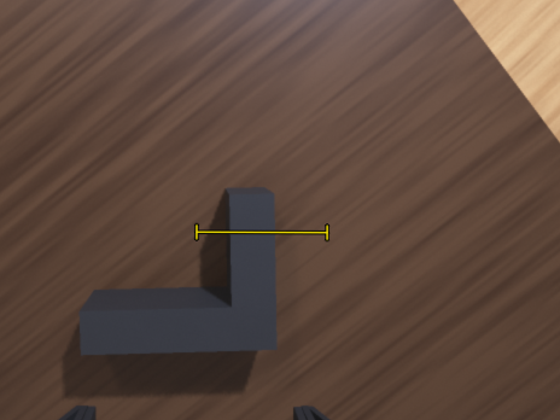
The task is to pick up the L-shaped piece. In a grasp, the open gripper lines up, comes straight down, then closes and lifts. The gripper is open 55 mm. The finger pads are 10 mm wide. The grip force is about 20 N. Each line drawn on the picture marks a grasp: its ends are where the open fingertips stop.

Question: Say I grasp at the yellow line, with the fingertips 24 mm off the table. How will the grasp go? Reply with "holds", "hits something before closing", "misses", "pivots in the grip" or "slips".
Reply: holds
